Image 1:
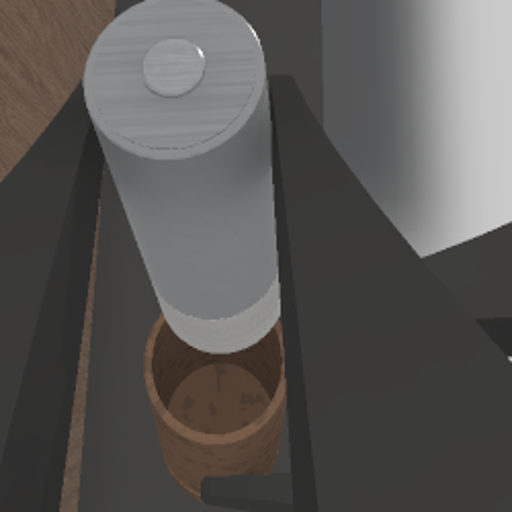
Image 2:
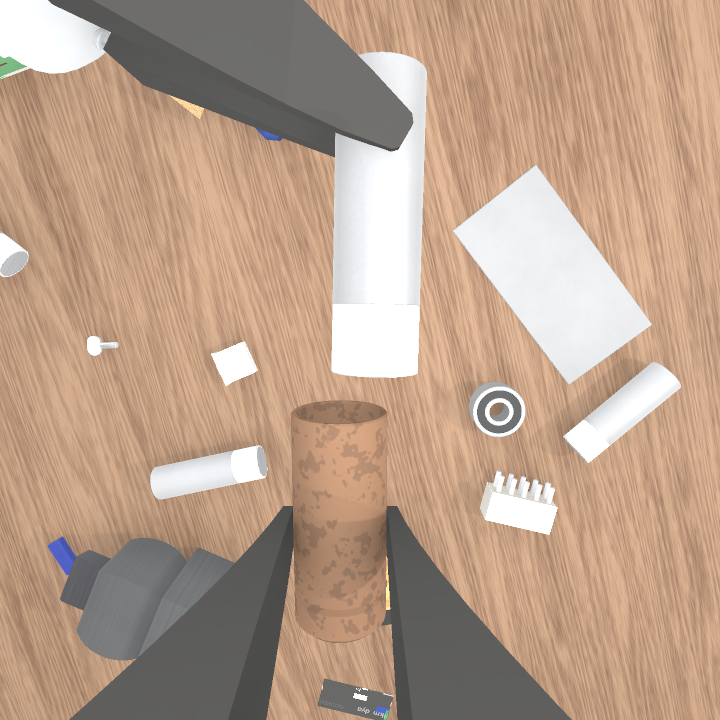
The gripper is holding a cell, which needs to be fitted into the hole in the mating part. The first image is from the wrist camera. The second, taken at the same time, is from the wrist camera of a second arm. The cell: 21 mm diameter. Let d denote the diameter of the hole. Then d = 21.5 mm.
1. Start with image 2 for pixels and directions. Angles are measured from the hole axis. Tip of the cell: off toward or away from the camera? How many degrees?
Toward, 4°
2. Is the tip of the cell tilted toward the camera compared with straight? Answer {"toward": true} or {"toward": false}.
{"toward": true}
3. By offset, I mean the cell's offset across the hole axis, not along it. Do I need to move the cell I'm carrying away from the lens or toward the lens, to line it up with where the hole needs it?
I need to move it away from the lens.
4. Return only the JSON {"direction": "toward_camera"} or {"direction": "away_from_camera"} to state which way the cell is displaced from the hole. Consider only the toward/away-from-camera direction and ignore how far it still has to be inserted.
{"direction": "toward_camera"}
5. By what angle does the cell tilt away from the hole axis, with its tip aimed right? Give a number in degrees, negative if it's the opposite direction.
-1
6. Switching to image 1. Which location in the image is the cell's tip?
(223, 284)
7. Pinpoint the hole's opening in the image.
(217, 359)
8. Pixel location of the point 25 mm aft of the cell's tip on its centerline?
(209, 223)
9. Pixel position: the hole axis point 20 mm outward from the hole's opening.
(215, 322)
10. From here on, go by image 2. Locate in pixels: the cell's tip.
(374, 372)
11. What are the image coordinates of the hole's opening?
(339, 411)
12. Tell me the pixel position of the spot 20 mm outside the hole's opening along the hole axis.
(338, 331)
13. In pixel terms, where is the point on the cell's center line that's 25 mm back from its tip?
(376, 269)
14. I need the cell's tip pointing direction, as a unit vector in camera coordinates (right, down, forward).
[-0.02, 1.00, 0.09]
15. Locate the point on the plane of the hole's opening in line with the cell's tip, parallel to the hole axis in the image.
(374, 412)
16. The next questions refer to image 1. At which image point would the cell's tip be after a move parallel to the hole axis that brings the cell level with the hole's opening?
(223, 303)
